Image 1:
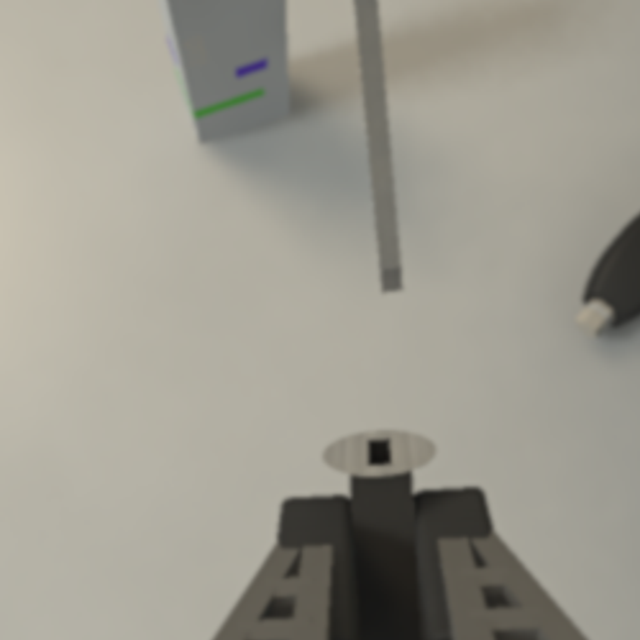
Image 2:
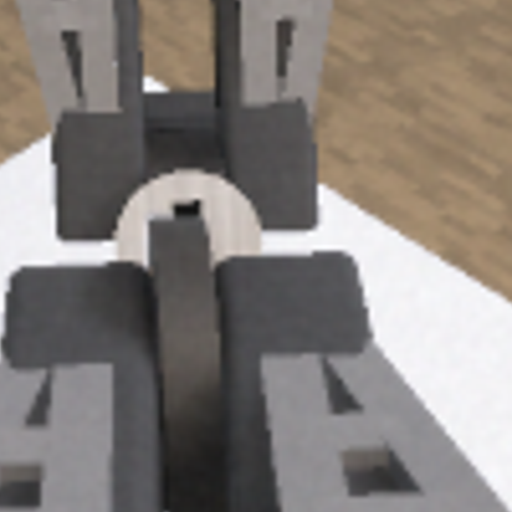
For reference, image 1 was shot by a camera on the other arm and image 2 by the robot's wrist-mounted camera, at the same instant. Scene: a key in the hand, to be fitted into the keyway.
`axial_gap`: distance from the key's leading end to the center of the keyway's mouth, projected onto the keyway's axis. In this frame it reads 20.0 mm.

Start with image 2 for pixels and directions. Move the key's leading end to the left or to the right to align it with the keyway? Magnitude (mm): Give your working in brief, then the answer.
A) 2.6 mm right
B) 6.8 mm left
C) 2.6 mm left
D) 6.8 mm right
Tip at [159, 251], keyway at [188, 244]
Gap along the axis ≈ 20.0 mm
Pushed straight in, it lands at [160, 208]
Its miss has a component of 28.9 px to the left
Scale that way ≈ 11.18 px/mm
Offset = 28.9 / 11.18 = 2.6 mm
So: A

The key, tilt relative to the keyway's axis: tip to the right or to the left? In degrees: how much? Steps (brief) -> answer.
Tip at [159, 251]
30 mm back along its center line: [177, 338]
If it were straight, that would be at [159, 339]
The difference has a component of 18.3 px to the right
At about 15.6 px/mm, that's 18.3 / 15.6 = 1.2 mm
Its tail end leans asin(1.2 / 30) = 2° that way, so its tip points to the left
So: Left, 2 deg

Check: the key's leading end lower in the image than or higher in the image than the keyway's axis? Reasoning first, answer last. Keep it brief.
Tip at [159, 251], keyway at [188, 244]
Gap along the axis ≈ 20.0 mm
Pushed straight in, it lands at [160, 208]
Its miss has a component of 35.1 px toward the top of the picture
Scale that way ≈ 10.98 px/mm
Offset = 35.1 / 10.98 = 3.2 mm
So: Higher
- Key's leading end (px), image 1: [391, 289]
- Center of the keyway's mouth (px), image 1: [379, 452]
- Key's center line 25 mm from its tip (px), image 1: [368, 31]
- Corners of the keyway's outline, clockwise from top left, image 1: [366, 440], [390, 438], [392, 465], [367, 466]
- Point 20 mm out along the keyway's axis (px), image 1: [368, 283]
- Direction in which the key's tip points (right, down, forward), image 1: [0.12, 0.91, 0.40]
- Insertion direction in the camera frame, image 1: [0.09, 0.91, 0.40]
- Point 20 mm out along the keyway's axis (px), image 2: [192, 290]
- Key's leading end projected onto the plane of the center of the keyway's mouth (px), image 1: [400, 462]
